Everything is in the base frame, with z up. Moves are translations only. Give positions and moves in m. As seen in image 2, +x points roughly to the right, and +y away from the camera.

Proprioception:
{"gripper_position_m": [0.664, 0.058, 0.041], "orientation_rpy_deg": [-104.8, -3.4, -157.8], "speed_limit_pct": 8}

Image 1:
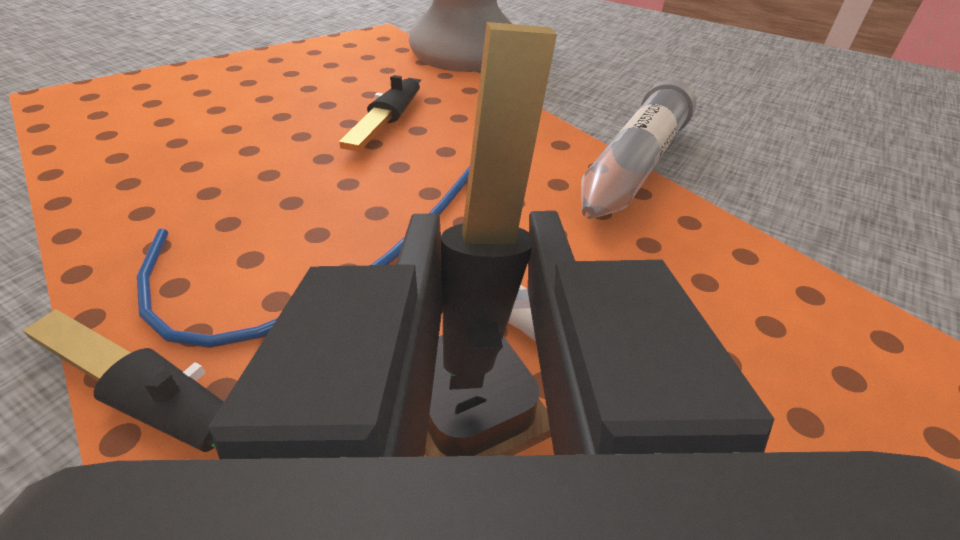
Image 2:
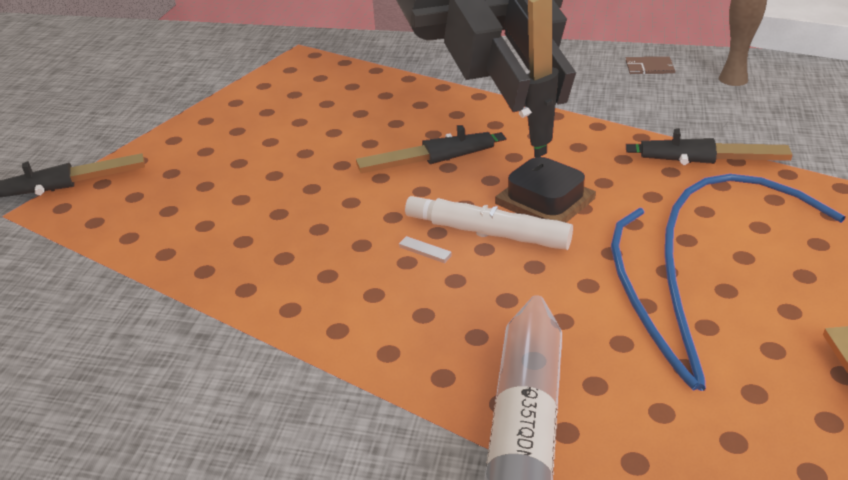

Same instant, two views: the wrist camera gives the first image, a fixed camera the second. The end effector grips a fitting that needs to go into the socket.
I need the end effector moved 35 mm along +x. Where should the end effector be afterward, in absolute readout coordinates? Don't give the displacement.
[0.699, 0.058, 0.041]
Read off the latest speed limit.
8%
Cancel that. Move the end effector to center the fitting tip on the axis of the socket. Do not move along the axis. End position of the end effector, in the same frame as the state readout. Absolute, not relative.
[0.663, 0.058, 0.041]
